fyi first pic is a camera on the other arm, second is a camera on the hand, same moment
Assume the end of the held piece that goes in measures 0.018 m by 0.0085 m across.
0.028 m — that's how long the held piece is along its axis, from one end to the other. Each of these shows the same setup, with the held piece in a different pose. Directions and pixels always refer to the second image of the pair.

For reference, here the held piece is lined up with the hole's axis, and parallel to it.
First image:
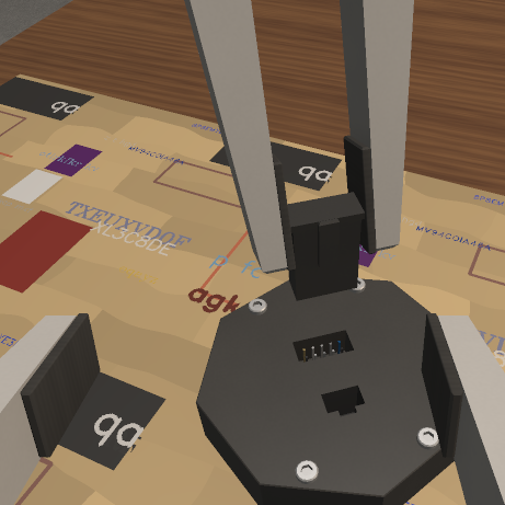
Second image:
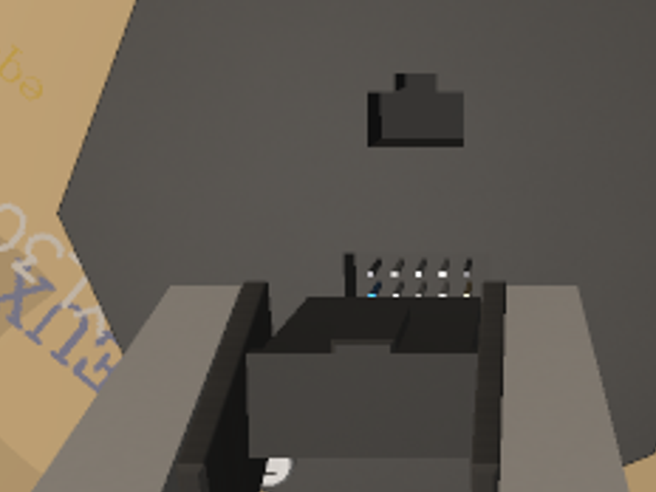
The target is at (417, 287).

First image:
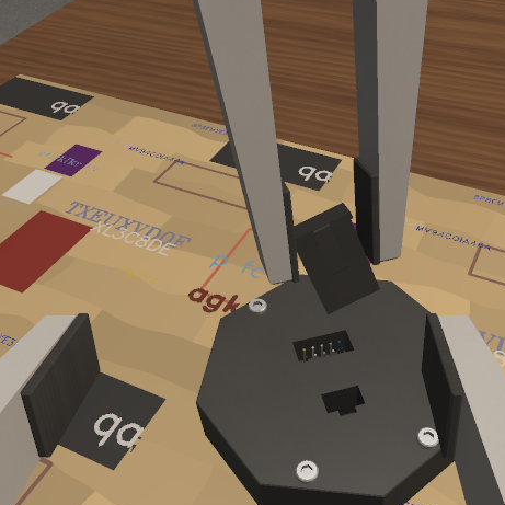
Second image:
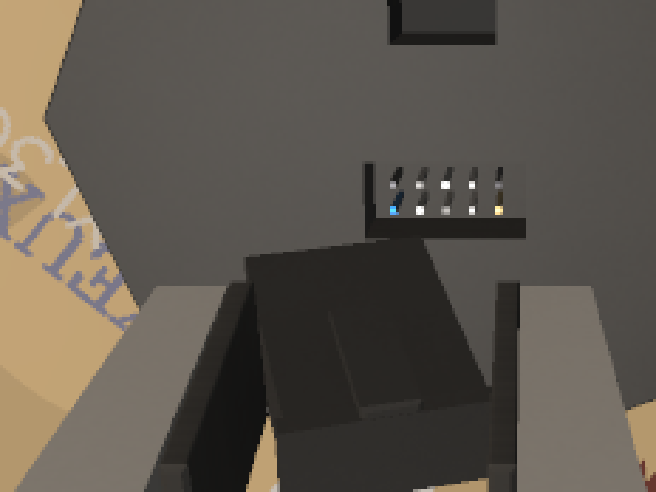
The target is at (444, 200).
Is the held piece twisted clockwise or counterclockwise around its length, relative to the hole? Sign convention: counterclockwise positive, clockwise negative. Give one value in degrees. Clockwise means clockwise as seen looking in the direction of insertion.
0
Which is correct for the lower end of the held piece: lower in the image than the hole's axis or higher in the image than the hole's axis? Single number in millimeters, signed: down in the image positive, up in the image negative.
5
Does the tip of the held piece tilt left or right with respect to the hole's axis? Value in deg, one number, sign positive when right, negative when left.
-17
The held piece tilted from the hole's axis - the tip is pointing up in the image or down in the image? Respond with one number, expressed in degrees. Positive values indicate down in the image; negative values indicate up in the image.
-19
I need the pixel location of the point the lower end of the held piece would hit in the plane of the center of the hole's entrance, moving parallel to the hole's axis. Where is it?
(353, 243)
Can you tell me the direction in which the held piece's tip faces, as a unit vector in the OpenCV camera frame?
[-0.29, -0.53, 0.80]
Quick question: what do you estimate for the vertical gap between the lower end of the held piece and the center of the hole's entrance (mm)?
16 mm

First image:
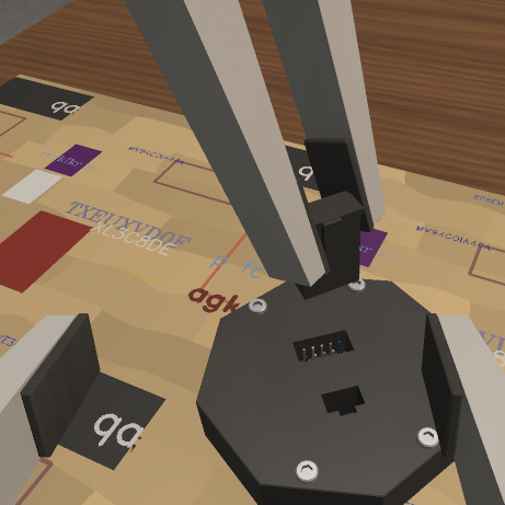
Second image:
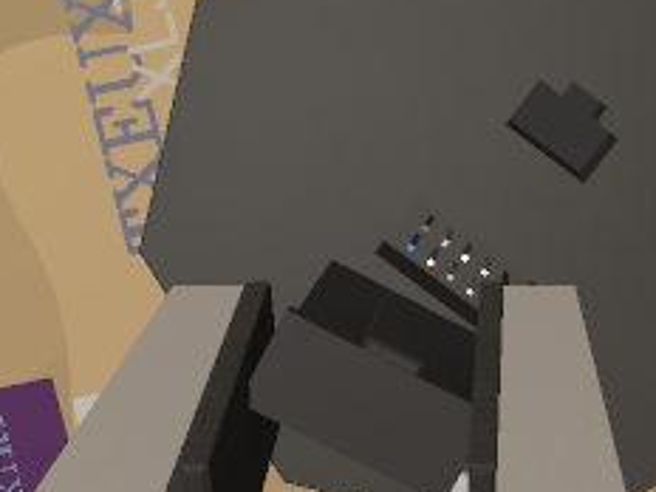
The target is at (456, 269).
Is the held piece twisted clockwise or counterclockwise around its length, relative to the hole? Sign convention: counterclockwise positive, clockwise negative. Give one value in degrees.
9
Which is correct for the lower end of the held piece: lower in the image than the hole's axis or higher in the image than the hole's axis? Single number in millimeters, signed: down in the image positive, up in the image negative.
3
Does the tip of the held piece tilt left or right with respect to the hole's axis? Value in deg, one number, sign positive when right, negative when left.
-1
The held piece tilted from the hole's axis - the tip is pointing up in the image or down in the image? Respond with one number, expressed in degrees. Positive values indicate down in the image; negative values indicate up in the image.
-1
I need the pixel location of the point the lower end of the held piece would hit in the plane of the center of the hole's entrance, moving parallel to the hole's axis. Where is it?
(410, 292)
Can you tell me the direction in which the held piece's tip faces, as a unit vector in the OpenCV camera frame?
[-0.02, -0.16, 0.99]
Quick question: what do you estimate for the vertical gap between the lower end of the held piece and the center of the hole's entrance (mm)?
24 mm

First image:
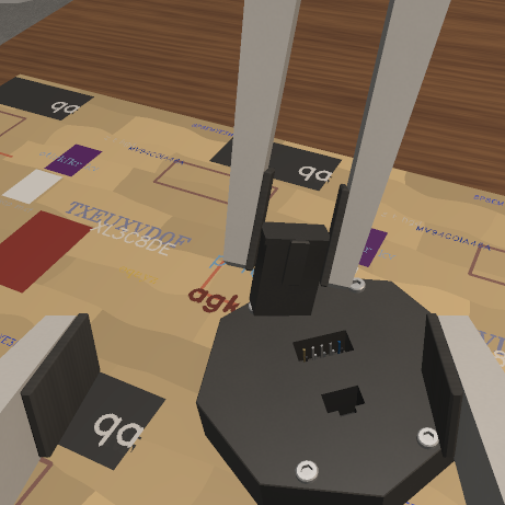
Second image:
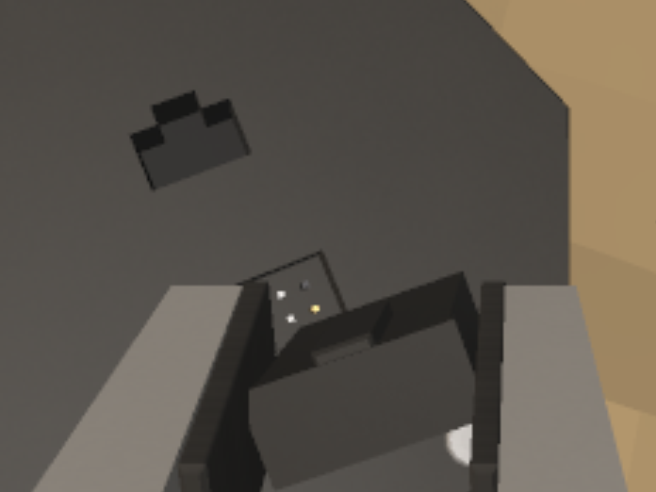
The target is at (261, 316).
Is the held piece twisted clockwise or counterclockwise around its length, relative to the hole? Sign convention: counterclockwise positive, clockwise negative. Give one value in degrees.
-2
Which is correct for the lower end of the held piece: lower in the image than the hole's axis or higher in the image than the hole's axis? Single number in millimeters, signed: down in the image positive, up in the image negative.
2
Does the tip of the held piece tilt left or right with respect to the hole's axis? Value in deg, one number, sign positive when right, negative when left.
11
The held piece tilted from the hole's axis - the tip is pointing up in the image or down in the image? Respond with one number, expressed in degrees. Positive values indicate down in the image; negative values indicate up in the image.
-12
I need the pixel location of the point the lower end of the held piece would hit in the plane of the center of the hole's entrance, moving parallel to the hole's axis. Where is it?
(383, 336)
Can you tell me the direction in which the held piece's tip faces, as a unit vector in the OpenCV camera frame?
[0.00, -0.14, 0.99]
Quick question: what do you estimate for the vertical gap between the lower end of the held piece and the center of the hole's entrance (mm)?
15 mm
